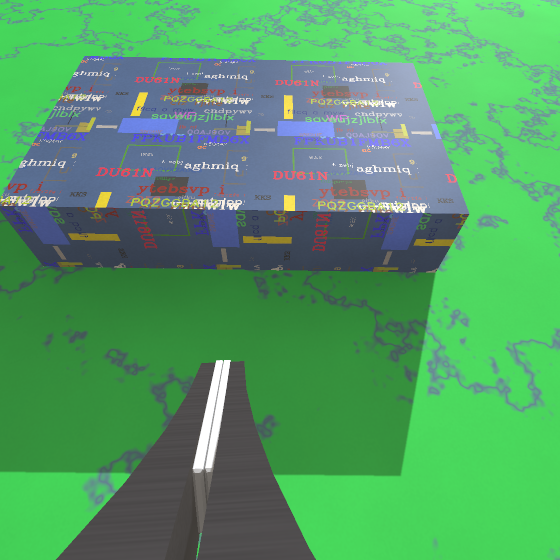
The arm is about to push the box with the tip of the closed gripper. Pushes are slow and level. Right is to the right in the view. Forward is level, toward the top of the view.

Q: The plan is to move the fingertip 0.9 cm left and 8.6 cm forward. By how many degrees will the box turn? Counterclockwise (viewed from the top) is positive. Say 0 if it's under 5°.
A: -9
